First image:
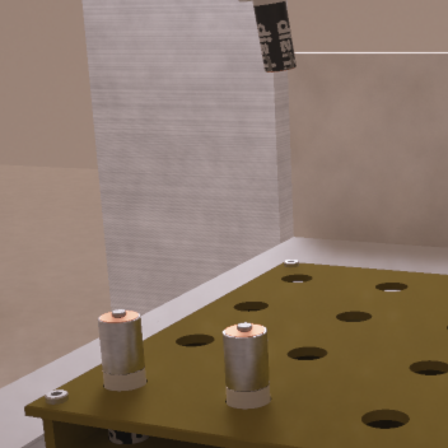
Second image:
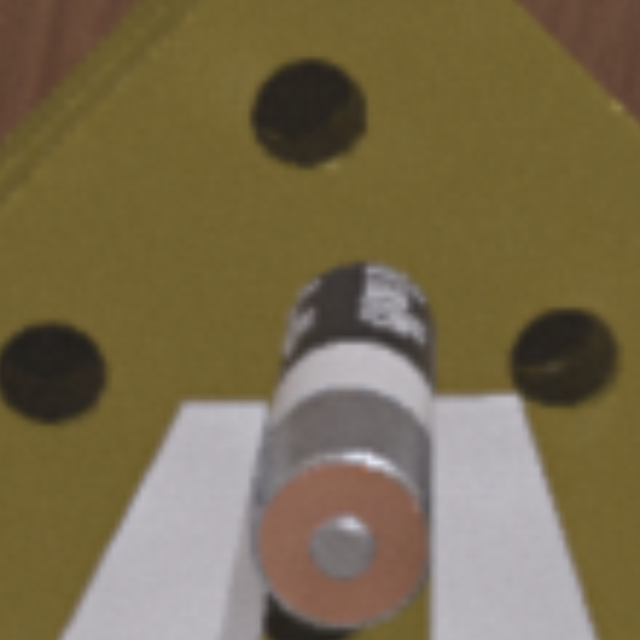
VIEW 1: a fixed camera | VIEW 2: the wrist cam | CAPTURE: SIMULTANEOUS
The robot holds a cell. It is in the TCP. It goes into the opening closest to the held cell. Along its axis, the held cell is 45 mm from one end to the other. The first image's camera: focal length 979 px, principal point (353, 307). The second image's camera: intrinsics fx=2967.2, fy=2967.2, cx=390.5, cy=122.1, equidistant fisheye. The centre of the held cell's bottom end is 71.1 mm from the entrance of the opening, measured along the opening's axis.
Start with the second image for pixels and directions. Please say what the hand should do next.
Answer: Swing the cell's rear end 8 degrees to the right, pivoting on its leading end. Move the cell 3.3 mm to the right and 0.8 mm toward the top of the picture. Then guide it straight in.
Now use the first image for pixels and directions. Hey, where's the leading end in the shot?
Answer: (280, 69)
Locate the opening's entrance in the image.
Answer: (296, 278)
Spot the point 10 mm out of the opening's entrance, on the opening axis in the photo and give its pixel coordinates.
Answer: (295, 250)
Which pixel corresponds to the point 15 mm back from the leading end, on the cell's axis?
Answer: (272, 22)
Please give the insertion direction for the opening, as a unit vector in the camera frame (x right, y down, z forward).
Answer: [0.02, 0.96, 0.29]
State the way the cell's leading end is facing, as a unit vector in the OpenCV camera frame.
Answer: [0.15, 0.93, 0.34]
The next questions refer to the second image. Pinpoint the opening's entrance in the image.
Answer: (309, 116)
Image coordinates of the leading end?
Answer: (361, 333)
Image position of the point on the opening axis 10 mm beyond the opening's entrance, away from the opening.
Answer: (320, 138)
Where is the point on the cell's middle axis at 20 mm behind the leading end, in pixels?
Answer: (354, 417)
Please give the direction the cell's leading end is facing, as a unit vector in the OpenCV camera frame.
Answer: [0.01, -0.20, 0.98]
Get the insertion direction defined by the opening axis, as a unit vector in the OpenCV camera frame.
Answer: [-0.12, -0.20, 0.97]
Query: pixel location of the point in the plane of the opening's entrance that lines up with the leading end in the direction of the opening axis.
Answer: (274, 126)
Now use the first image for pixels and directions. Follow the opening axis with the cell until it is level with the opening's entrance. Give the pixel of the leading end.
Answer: (288, 280)
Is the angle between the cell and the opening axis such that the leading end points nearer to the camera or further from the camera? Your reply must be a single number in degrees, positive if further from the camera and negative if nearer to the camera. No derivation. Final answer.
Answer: +2
